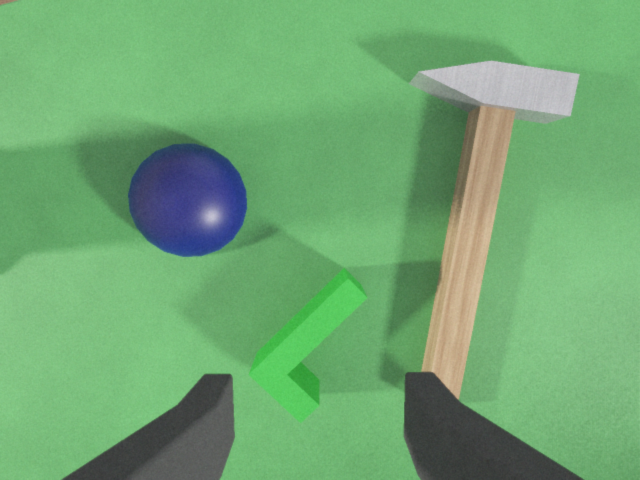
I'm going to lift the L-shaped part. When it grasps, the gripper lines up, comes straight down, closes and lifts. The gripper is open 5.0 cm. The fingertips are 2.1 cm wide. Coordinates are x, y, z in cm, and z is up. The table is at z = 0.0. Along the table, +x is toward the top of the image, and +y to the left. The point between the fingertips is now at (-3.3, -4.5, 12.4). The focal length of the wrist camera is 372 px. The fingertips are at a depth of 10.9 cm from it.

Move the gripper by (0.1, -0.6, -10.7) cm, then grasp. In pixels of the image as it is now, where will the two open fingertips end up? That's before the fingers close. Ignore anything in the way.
(285, 300) and (371, 300)

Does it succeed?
Yes.

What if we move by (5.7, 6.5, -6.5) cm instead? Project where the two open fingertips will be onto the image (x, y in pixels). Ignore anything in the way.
(117, 205) and (229, 204)

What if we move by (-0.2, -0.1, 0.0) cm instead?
(235, 415) and (405, 414)

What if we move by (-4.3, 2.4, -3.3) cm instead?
(194, 463) and (320, 461)

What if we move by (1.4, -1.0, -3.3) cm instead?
(279, 323) and (412, 322)
